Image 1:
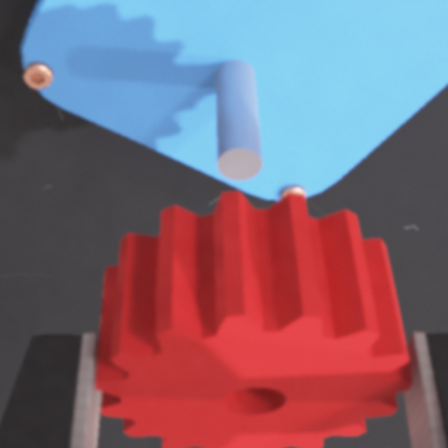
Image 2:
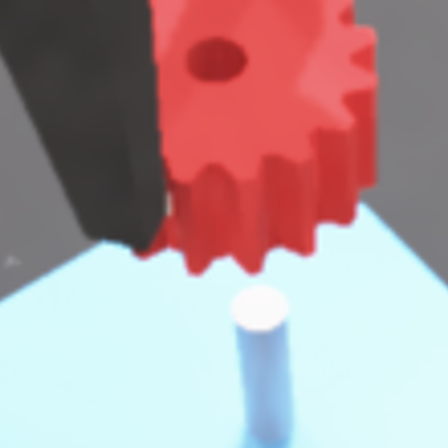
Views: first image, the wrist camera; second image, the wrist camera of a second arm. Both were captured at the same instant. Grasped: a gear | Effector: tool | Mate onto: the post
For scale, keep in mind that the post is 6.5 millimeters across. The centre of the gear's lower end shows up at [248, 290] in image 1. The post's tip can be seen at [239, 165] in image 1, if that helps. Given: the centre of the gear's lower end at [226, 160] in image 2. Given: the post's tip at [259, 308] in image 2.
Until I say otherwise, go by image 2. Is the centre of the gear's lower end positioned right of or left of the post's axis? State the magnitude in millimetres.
Left, 2 mm
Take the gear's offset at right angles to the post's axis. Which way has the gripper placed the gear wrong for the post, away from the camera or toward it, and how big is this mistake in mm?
Away from the camera, 1 mm.
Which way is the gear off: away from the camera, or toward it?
away
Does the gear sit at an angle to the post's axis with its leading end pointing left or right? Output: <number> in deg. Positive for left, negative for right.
0.3
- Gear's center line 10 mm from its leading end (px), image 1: [252, 365]
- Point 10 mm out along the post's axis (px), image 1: [242, 217]
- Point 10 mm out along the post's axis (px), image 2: [254, 251]
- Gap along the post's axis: 23 mm
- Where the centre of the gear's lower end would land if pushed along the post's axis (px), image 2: [241, 302]
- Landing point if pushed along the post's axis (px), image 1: [241, 152]
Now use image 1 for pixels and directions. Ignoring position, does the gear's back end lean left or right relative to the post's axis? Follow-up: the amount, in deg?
Right, 0.6 deg
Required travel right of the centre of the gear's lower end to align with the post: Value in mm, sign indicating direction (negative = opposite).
0
